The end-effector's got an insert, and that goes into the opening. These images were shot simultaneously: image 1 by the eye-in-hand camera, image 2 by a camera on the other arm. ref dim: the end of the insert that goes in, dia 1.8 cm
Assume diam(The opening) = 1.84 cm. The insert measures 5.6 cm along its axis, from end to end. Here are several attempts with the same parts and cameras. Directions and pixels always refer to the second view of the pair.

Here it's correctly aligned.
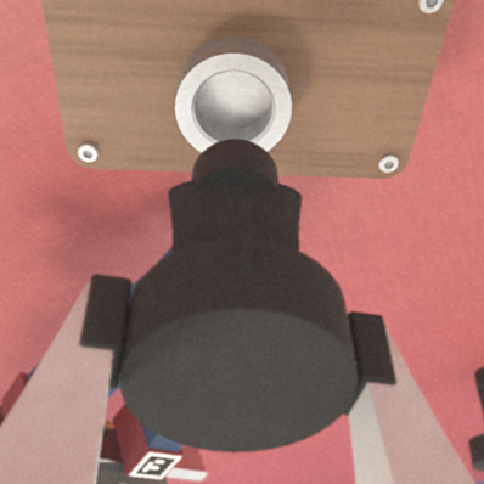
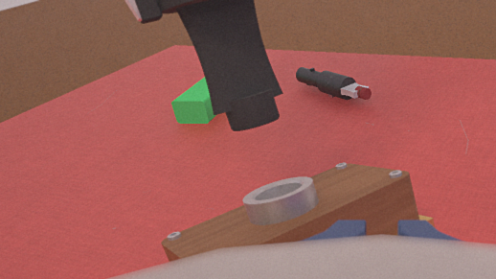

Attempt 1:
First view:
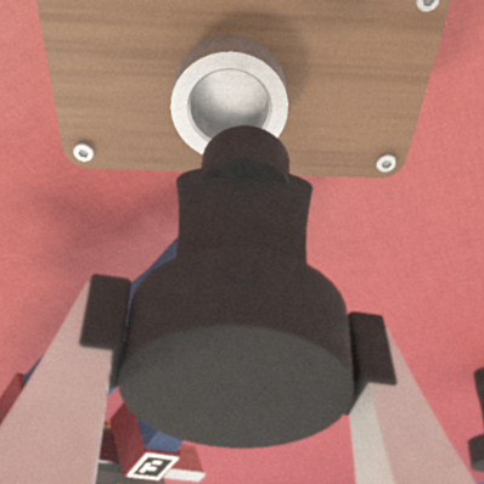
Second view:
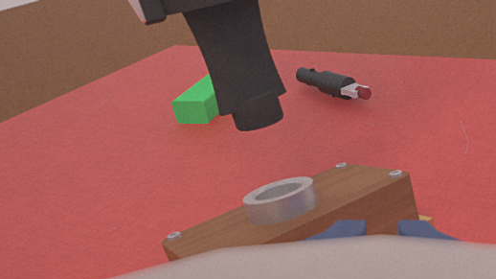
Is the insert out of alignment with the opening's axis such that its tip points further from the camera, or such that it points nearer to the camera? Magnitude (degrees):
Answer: 6° further
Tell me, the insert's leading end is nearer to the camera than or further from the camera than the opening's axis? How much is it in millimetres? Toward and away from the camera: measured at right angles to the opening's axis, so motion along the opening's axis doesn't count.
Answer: 3.9 mm further
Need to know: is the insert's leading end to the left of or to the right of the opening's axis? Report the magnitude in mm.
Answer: 1.7 mm right
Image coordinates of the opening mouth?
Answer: [277, 189]
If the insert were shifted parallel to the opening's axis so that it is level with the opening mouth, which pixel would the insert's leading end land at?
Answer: [281, 186]

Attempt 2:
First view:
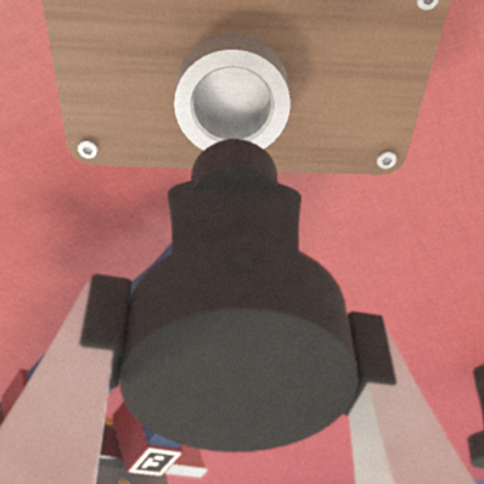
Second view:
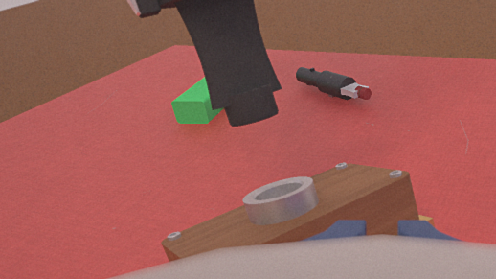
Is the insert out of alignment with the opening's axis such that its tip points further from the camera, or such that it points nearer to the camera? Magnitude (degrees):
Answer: 0°
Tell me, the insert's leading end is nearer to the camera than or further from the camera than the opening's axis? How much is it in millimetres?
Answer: 0.1 mm further
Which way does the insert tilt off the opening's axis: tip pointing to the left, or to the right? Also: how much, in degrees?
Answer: 0°
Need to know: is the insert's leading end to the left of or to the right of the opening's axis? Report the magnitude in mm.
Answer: 0.1 mm right
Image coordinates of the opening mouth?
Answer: [277, 189]
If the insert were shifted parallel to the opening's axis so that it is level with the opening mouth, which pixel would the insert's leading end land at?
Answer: [278, 189]
